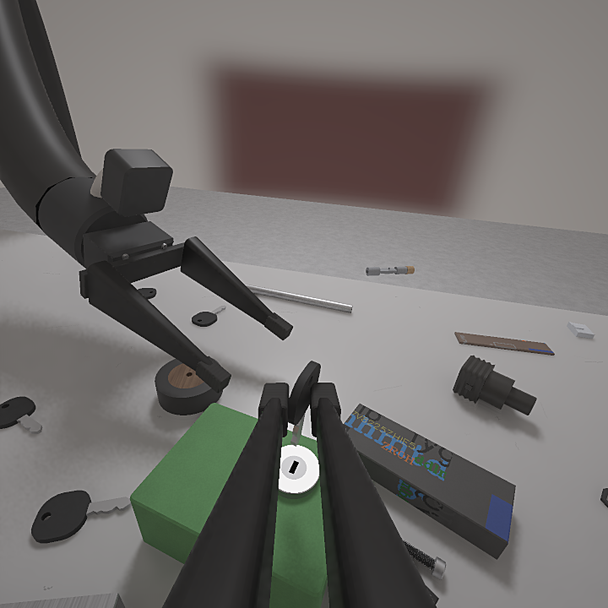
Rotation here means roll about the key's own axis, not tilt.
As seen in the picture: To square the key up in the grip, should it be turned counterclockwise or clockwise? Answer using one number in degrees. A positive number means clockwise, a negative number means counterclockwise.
-26
